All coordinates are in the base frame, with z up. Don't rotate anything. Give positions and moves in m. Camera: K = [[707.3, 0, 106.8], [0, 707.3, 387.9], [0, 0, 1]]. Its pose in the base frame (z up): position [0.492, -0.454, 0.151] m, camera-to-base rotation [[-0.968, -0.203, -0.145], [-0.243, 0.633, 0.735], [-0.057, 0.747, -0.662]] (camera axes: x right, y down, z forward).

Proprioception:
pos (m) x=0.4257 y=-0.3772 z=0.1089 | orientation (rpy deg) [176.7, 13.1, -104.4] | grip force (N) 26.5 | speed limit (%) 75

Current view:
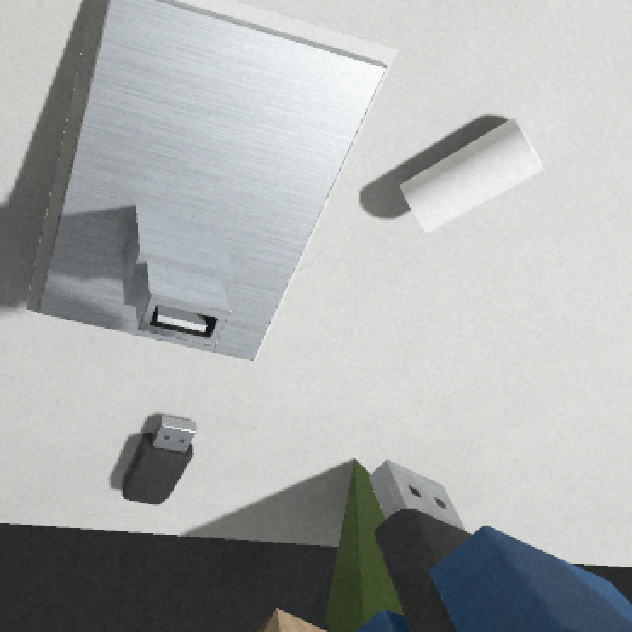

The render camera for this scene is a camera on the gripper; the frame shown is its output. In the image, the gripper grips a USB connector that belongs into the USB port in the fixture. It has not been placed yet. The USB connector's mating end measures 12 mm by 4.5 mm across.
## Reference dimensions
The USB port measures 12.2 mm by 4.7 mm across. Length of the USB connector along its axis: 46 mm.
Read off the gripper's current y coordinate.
-0.3772
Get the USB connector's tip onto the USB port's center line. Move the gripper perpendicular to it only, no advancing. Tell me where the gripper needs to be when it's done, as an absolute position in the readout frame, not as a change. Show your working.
Now at x=0.4257 y=-0.3772 z=0.1089
Move by x=0.0352 y=-0.0018 z=-0.0004
x: 0.4257 + 0.0352 = 0.4609
y: -0.3772 - 0.0018 = -0.3790
z: 0.1089 - 0.0004 = 0.1085
So: x=0.4609 y=-0.3790 z=0.1085
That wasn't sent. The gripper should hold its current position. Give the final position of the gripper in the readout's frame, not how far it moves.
x=0.4257 y=-0.3772 z=0.1089
